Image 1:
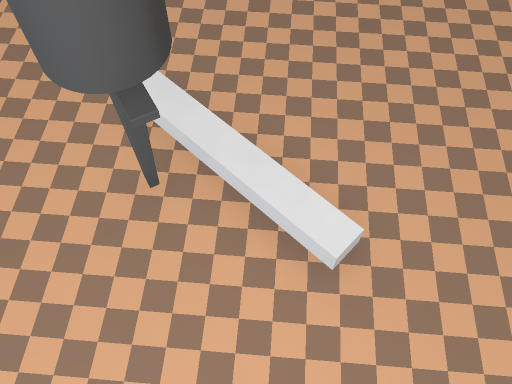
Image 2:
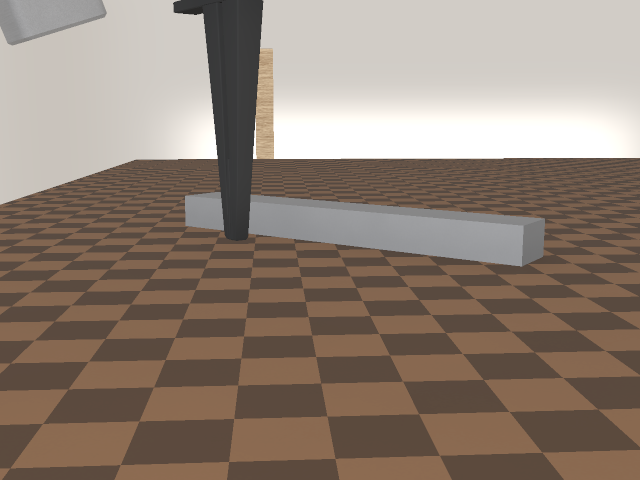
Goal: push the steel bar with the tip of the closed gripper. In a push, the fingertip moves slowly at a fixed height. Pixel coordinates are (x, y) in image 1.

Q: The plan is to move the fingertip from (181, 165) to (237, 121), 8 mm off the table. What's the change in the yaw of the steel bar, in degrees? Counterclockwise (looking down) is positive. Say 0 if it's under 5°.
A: -24
